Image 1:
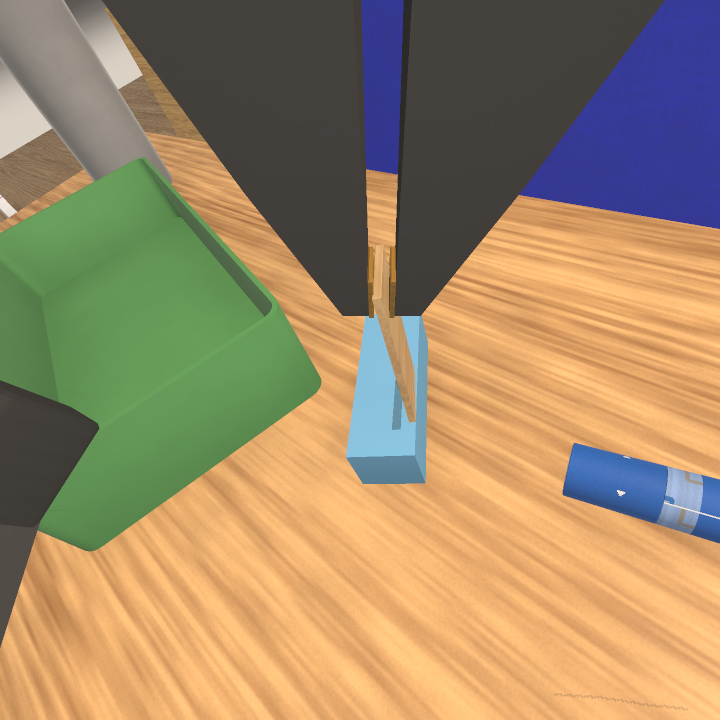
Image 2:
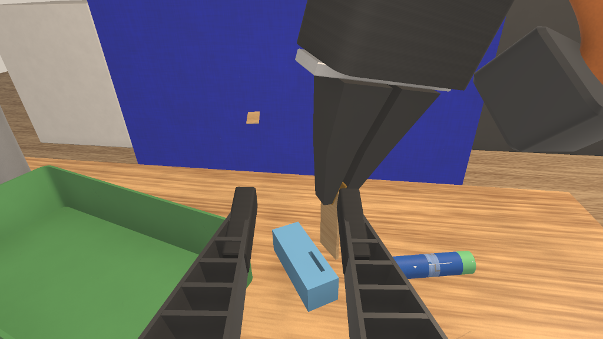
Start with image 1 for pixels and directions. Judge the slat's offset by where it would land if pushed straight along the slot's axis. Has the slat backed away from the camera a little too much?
No
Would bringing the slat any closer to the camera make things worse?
Yes
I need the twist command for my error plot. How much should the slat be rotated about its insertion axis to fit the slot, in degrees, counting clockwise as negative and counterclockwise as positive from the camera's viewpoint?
-3°
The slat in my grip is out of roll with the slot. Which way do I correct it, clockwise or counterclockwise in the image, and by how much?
Clockwise, by 3°.
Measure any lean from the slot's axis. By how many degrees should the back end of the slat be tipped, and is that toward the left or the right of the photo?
2°, toward the left.
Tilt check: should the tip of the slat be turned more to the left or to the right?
right
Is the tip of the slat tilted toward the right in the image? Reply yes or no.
no
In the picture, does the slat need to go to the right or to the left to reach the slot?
It needs to go to the left.
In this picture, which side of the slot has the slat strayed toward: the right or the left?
It has strayed toward the right.
